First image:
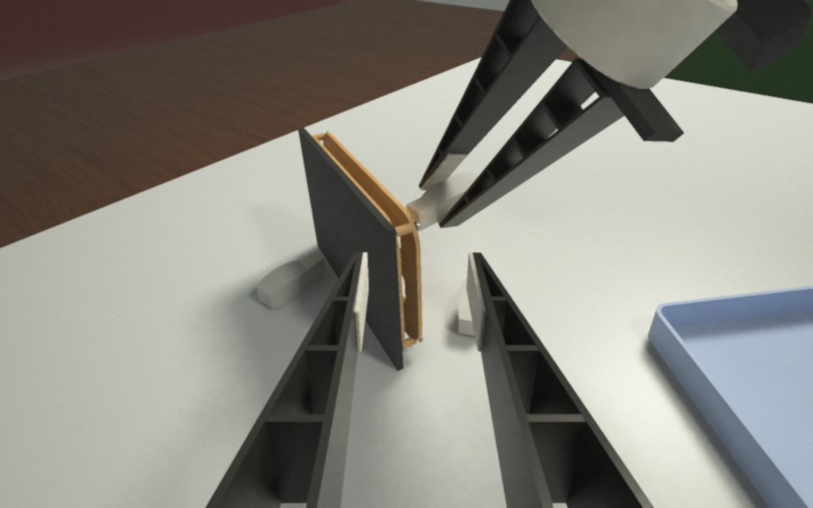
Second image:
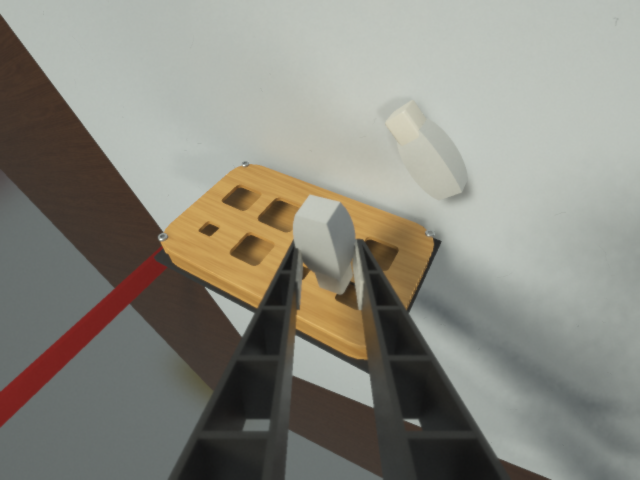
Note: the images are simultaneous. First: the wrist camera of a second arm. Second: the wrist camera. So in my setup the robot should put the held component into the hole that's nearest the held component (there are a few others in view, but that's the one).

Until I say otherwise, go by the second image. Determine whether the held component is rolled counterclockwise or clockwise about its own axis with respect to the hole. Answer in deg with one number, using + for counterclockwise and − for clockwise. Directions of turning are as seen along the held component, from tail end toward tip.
+1.3
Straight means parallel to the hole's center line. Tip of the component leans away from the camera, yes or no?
Yes
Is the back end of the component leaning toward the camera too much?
Yes
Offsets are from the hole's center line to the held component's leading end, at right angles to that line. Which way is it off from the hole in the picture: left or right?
Left
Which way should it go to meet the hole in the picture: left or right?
Right
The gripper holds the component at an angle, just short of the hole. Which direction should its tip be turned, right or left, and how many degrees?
Left, 9.8 degrees
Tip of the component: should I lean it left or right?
Left.
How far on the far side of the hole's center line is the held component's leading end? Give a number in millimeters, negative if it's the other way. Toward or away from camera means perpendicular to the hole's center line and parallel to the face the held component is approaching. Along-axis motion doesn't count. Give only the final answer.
-1.4
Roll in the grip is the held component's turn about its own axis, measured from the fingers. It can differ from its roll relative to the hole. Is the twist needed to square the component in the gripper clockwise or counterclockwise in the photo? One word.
counterclockwise
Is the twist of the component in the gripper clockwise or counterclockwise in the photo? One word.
clockwise
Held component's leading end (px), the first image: x=413, y=217
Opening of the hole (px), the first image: x=399, y=237
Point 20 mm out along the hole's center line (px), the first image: x=430, y=227
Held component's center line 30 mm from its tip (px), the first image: x=453, y=197
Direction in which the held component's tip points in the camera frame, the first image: [-0.81, 0.43, -0.39]
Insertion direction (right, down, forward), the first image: [-0.90, 0.29, -0.34]
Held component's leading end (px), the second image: x=335, y=280
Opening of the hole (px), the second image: x=352, y=294
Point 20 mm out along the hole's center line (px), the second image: x=355, y=271
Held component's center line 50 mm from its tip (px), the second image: x=318, y=210
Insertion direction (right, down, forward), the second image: [0.00, 0.66, 0.75]
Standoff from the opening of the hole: 13.1 mm
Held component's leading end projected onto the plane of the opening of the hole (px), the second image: x=335, y=295
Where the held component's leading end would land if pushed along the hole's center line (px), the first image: x=392, y=223
